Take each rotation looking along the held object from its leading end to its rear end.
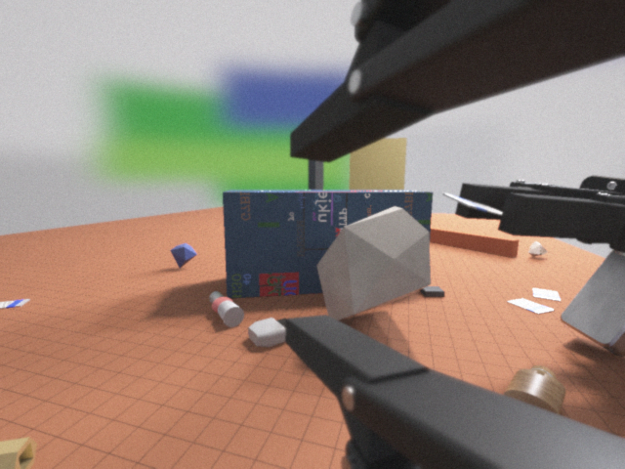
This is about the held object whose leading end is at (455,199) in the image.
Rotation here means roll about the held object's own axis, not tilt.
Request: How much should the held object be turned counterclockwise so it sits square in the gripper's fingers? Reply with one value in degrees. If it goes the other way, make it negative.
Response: 5

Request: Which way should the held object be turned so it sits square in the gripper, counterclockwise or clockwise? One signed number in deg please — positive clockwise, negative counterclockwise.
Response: -5
